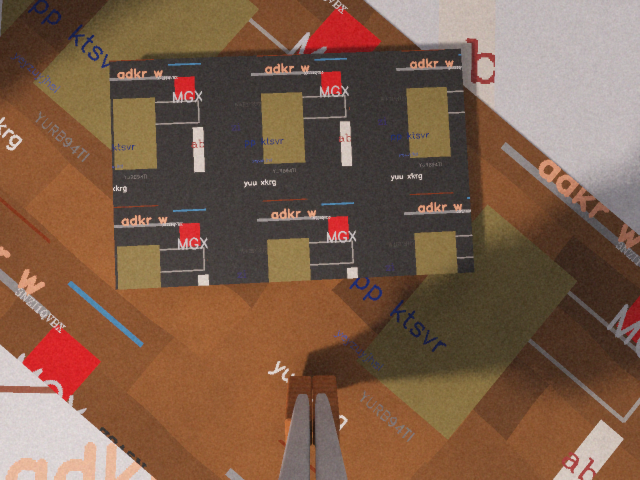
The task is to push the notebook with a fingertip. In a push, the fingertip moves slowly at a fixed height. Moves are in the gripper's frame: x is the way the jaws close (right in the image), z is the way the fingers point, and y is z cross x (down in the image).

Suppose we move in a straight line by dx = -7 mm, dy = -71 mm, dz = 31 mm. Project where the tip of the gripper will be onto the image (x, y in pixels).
(292, 194)

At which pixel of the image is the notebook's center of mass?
(292, 169)

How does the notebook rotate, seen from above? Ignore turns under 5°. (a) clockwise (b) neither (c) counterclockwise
b
